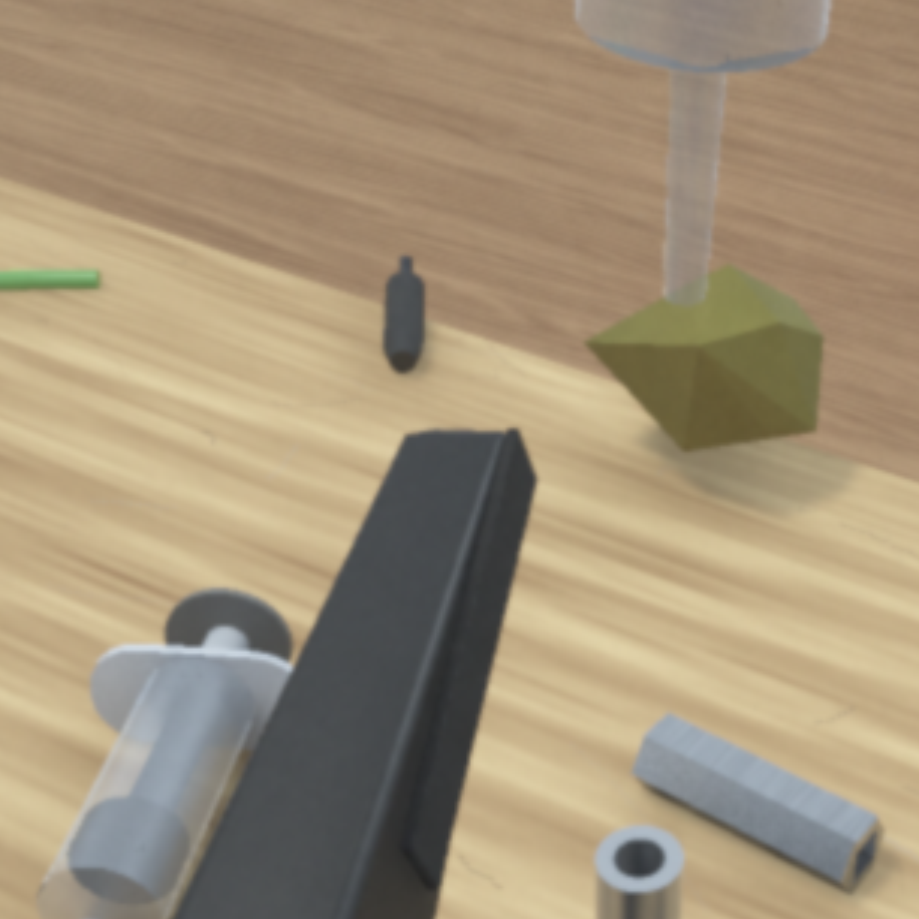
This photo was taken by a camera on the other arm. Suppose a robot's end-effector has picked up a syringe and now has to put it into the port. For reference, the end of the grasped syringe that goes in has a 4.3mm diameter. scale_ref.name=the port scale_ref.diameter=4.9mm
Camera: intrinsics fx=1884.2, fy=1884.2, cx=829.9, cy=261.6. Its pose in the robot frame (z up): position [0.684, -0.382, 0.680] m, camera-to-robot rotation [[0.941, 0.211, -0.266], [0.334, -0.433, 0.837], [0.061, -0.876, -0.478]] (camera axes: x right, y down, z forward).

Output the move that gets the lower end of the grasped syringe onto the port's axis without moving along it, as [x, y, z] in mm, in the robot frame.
[-0.7, -5.3, 0.0]
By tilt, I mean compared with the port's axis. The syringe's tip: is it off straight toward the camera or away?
Away, by 2°.
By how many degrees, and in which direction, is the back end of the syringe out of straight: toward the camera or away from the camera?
2°, toward the camera
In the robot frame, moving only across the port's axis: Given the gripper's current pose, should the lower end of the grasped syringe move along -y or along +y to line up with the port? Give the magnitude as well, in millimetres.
5.3 mm -y
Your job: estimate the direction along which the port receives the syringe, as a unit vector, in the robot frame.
[0.00, 0.00, -1.00]
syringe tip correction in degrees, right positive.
2
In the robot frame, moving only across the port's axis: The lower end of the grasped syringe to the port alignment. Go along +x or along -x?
-x
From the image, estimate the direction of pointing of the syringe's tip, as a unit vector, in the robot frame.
[-0.04, 0.02, -1.00]
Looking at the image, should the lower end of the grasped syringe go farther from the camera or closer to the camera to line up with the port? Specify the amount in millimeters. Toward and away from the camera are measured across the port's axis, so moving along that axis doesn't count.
4.6 mm closer
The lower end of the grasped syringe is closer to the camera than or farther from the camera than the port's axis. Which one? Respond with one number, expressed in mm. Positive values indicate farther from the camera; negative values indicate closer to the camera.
+4.6
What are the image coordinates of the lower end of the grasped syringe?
[684, 294]
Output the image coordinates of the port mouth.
[639, 858]
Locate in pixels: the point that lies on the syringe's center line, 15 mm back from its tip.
[694, 129]
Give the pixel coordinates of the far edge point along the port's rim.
[640, 838]
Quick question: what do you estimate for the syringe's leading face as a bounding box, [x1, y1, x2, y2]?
[663, 283, 705, 305]
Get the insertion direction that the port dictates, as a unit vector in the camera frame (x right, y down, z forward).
[-0.06, 0.88, 0.48]
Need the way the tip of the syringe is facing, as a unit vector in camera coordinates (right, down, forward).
[-0.09, 0.86, 0.51]
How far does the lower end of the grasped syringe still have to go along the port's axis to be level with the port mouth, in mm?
58.5 mm
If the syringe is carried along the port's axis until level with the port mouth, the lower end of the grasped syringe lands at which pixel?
[669, 822]
